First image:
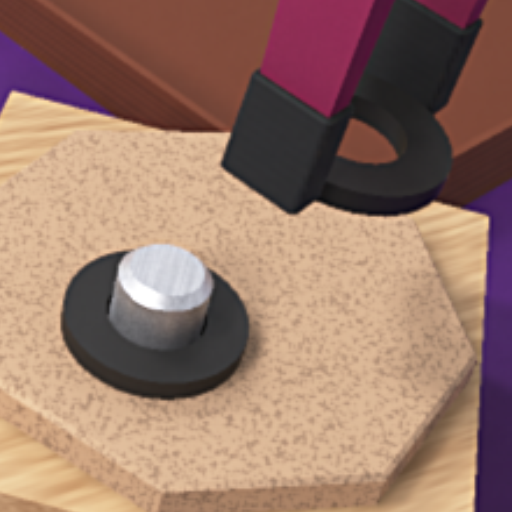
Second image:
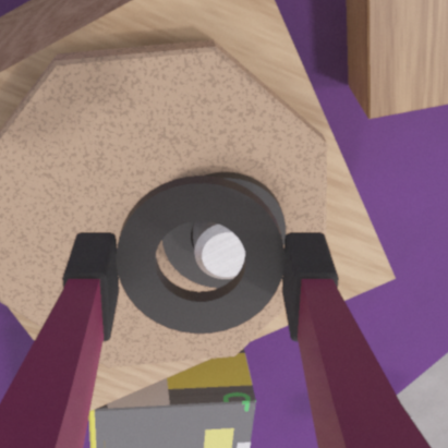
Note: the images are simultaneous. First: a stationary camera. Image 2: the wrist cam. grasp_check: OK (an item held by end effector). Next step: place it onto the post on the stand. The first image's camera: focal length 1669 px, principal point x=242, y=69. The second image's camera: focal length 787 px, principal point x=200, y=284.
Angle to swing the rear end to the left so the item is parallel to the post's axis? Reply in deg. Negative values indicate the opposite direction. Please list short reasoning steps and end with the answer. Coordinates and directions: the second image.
Leading end at x=200, y=252
10 mm back along its center line: x=200, y=275
If it were straight, that would be at x=203, y=277
The difference has a component of 2.4 px to the left
At about 5.05 px/mm, that's 2.4 / 5.05 = 0.5 mm
Its rear end leans asin(0.5 / 10) = 3° that way, so its leading end points to the right
Answer: -3

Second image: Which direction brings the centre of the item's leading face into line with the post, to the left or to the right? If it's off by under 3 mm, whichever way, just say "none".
Right

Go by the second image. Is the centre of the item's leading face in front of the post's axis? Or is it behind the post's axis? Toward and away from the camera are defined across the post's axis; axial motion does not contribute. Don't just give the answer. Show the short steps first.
The second image: leading end at x=200, y=252, post at x=227, y=255
The first image: leading end at x=345, y=148, post at x=167, y=269
Let g be the gap along the axis, d the offset away from the second image's camera, and s the offset to the right in the second image
s ≈ -6.1 mm
In the second image it looks -1.5 mm out along the axis: 0.5 g + 0.86 d + 0.03 s = -1.5
In the first image it looks 26.1 mm out along the axis: 0.75 g + 0.24 d - 0.62 s = 26.1
Solving: g = 37.2 mm, d = -23.1 mm
Answer: In front

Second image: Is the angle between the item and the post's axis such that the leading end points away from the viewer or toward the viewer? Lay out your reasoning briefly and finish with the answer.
If it were straight, the item would be seen about 30° from end-on
It's seen about 26° from end-on
Its rear end leans 30 - 26 = 4° toward the viewer, so its leading end points away from the viewer
Answer: Away
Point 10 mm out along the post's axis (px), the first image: x=177, y=227
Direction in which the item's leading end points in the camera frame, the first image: [-0.28, 0.79, 0.54]
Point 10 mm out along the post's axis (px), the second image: x=230, y=274
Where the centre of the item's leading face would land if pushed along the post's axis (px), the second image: x=192, y=179
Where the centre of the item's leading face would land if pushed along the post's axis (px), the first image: x=295, y=310
